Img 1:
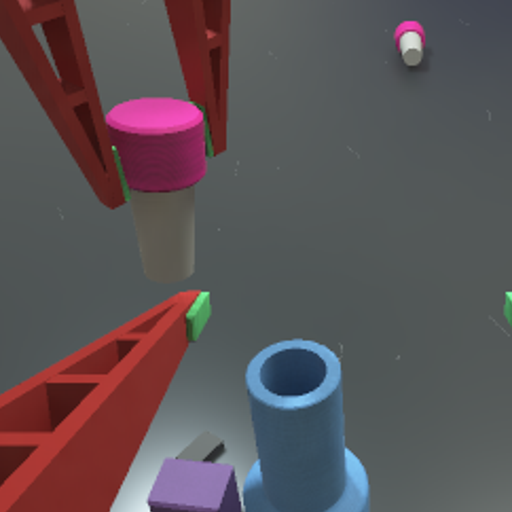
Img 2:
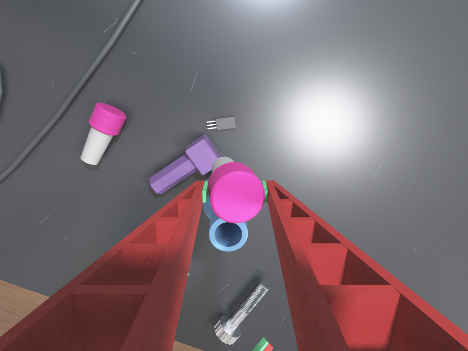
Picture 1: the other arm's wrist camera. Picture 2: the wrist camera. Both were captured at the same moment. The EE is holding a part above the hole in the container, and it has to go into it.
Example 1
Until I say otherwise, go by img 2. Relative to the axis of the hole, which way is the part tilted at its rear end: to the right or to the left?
Right

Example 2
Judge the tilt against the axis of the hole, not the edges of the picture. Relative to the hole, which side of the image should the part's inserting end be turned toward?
Right

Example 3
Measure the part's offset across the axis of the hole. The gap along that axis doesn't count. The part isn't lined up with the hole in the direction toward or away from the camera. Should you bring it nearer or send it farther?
Farther

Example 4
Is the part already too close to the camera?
Yes

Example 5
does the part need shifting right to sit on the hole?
yes

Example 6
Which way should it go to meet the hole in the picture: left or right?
Right
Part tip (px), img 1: (169, 269)
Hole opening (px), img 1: (293, 371)
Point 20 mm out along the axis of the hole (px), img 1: (286, 310)
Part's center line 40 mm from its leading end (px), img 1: (156, 126)
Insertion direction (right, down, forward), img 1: [0.02, 0.78, 0.62]
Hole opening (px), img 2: (228, 234)
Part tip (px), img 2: (223, 168)
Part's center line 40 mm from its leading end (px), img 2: (237, 195)
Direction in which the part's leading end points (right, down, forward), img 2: [-0.17, -0.29, 0.94]
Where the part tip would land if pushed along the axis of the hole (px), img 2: (223, 163)
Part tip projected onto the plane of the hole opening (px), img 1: (176, 300)

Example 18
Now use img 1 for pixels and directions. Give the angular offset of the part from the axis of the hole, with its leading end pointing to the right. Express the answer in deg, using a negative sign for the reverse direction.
-6

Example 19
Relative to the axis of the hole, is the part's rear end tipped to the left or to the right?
Right
